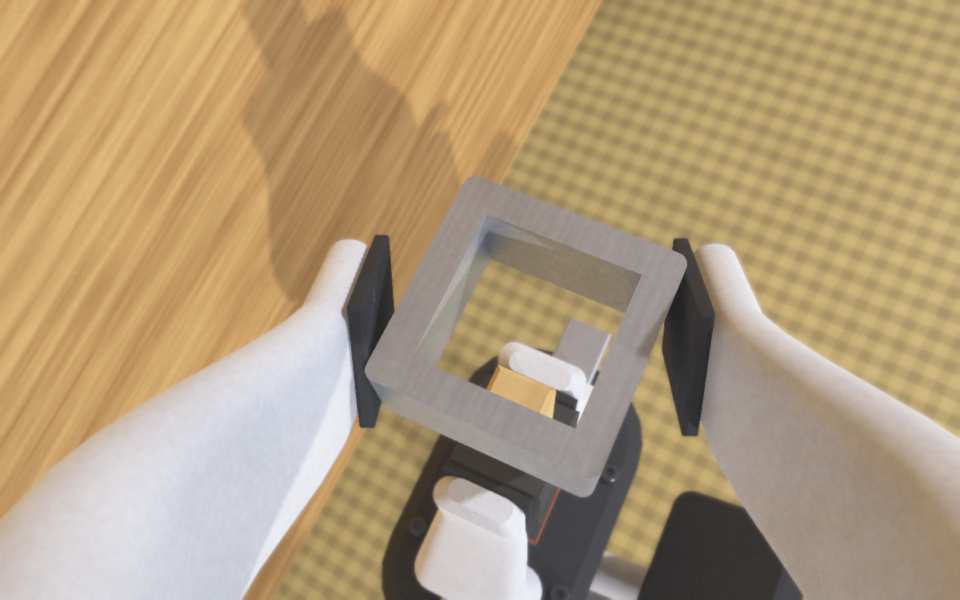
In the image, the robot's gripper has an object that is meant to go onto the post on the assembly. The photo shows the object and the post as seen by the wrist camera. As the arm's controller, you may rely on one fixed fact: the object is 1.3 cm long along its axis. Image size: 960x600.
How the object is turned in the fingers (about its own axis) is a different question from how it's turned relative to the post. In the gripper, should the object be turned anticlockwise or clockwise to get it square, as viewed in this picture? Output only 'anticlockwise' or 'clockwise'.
anticlockwise
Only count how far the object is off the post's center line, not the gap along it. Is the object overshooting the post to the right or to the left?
right
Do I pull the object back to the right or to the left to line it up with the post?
left
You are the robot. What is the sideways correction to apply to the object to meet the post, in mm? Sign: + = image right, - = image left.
-2.1 mm
